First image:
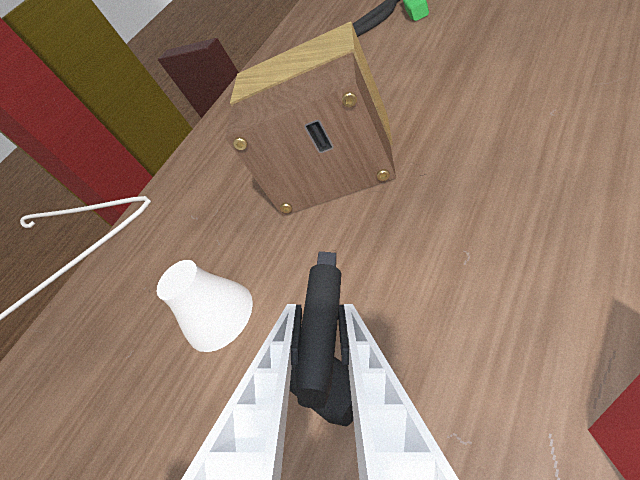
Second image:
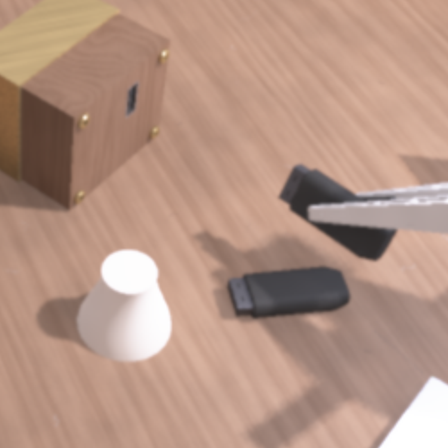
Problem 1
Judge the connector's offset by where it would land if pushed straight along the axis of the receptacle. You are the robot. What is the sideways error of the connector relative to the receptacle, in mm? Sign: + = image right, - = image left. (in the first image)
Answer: +3.0 mm

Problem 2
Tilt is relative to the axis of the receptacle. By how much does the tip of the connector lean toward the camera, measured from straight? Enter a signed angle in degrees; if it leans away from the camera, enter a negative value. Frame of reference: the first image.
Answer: 2°

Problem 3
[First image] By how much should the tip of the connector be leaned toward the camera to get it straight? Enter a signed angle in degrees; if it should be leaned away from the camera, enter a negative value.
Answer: -2°

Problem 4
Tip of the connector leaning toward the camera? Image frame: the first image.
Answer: Yes

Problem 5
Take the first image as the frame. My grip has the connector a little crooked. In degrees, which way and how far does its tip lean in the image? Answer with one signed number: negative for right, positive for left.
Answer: -6°

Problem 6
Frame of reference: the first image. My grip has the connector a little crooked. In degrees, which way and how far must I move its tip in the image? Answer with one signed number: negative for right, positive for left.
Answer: 6°

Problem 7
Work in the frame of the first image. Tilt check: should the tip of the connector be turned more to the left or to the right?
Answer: left

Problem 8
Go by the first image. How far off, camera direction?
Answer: 1.4 mm too close to the camera.

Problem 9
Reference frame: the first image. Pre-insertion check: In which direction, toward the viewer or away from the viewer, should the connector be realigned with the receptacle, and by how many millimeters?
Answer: Away from the viewer, 1.4 mm

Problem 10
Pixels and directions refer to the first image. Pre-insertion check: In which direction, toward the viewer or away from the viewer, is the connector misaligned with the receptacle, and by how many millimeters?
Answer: Toward the viewer, 1.4 mm

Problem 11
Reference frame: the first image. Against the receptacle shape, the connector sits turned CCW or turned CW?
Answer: CW

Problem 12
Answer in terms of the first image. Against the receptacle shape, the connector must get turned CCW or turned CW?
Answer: CCW
